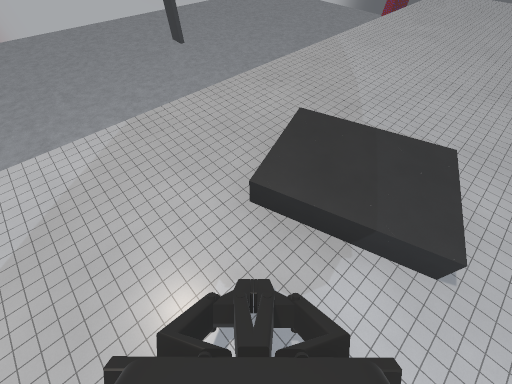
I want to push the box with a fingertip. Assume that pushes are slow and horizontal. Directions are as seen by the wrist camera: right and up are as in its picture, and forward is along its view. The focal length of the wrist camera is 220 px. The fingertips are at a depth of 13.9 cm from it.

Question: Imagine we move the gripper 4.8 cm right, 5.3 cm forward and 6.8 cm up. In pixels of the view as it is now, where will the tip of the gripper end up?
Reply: (308, 183)

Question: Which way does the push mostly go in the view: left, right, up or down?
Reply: up

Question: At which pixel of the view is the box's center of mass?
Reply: (353, 175)

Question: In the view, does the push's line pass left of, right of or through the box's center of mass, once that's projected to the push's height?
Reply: Left of it

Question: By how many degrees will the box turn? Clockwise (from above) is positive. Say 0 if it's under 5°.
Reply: 15
